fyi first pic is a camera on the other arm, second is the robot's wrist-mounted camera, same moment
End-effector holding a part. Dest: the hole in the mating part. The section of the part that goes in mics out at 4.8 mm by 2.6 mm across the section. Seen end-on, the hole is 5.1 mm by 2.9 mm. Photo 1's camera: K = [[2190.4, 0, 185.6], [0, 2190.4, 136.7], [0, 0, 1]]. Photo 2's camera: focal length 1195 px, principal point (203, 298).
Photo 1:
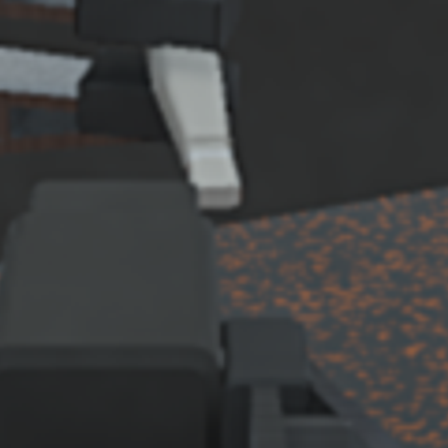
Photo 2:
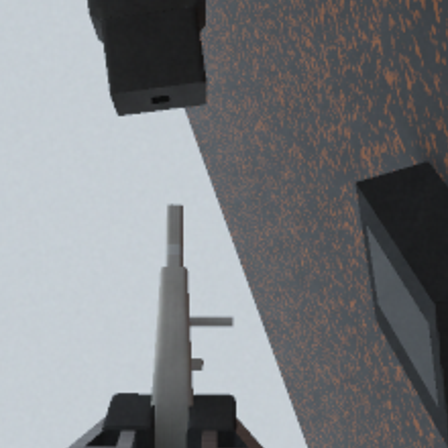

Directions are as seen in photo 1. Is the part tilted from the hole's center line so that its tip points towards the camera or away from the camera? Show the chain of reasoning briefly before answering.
Tip at (218, 196)
30 mm back along its center line: (187, 78)
If it were straight, that would be at (214, 111)
The difference has a component of 33.6 px towards the camera
At about 8.03 px/mm, that's 33.6 / 8.03 = 4.2 mm
Its tail end leans asin(4.2 / 30) = 8° that way, so its tip points away from the camera
So: away

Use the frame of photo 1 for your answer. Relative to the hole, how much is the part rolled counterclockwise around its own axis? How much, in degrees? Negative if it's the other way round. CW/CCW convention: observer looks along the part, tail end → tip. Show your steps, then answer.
Across its tip, its midline runs from (195, 197) to (240, 195)
Matched to the hole, that would run from (195, 197) to (240, 195)
So it's rolled about 0°
So: 0

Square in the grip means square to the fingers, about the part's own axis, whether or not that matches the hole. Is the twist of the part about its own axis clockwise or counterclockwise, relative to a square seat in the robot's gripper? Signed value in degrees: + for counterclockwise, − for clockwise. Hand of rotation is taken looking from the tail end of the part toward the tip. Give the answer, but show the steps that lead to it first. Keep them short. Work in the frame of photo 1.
Across its tip, its midline runs from (195, 197) to (240, 195)
Square in the fingers, that would run from (195, 197) to (240, 195)
So it's rolled about 0°
So: 0

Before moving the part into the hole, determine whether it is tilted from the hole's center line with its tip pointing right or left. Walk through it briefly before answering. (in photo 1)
Tip at (218, 196)
30 mm back along its center line: (187, 78)
If it were straight, that would be at (214, 111)
The difference has a component of 28.5 px left
At about 8.4 px/mm, that's 28.5 / 8.4 = 3.4 mm
Its tail end leans asin(3.4 / 30) = 7° that way, so its tip points right
So: right

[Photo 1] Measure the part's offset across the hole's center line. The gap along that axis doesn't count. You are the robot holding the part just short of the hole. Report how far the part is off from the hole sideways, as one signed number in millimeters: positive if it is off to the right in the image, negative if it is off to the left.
+10.3 mm
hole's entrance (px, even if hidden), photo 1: (116, 249)
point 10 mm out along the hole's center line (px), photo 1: (119, 215)
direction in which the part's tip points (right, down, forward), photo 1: [0.11, 0.44, -0.89]
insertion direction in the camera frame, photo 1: [0.00, 0.31, -0.95]
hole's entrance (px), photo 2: (160, 99)
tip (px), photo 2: (175, 207)
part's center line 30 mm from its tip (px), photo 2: (172, 393)
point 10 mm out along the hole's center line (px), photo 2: (169, 163)
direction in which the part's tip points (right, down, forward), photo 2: [0.01, -0.99, 0.15]
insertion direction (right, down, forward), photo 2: [-0.13, -0.99, 0.04]
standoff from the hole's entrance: 15.5 mm
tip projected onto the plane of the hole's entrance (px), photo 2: (162, 113)
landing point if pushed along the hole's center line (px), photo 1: (220, 249)

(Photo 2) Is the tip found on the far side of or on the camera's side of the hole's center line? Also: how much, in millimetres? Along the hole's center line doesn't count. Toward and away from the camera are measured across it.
far side, 10.3 mm

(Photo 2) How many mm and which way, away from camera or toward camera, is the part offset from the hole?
10.3 mm away from the camera.
